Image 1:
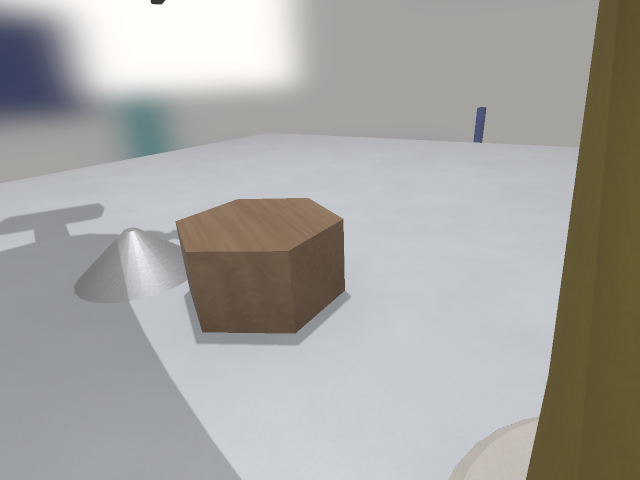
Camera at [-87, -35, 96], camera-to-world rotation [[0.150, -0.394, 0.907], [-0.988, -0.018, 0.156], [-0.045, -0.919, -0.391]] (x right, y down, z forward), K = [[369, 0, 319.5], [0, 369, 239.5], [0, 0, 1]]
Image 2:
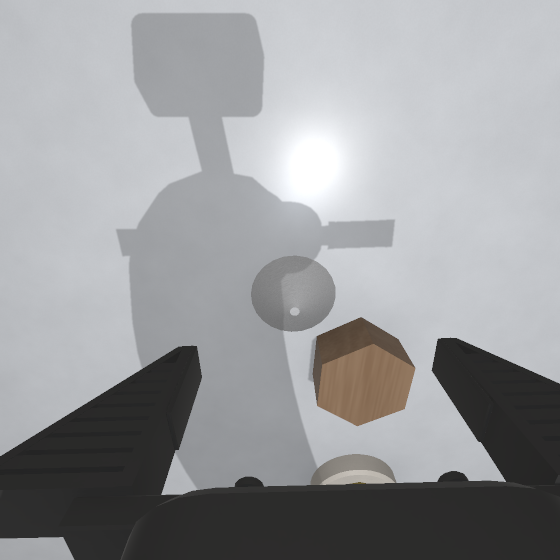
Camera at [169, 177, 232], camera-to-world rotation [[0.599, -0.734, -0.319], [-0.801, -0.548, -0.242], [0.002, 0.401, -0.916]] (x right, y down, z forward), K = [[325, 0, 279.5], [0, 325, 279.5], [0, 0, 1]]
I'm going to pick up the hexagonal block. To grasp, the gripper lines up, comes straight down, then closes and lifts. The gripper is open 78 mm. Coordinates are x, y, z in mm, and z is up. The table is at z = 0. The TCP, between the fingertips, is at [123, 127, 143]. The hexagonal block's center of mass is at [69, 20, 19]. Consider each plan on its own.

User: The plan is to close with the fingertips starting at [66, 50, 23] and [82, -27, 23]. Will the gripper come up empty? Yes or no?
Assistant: Yes

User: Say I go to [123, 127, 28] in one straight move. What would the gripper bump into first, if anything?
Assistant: Nothing

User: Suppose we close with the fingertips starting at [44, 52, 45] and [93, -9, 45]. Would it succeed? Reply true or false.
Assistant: false

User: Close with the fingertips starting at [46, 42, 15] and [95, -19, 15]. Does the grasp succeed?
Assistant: No.

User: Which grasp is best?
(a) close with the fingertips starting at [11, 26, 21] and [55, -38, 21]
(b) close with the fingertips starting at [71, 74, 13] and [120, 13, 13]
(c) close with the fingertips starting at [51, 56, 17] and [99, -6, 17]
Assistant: (c)

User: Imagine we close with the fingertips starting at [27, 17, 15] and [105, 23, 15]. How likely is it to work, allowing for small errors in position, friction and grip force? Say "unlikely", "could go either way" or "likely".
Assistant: could go either way

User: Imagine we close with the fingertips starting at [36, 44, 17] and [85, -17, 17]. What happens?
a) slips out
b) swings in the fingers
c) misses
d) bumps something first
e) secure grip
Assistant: e

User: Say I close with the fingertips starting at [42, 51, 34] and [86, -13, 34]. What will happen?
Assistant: It's held firmly, and lifts cleanly.

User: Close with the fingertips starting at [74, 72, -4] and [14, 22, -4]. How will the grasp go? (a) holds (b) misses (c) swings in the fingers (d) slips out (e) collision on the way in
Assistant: e

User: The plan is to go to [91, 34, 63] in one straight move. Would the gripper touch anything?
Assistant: No
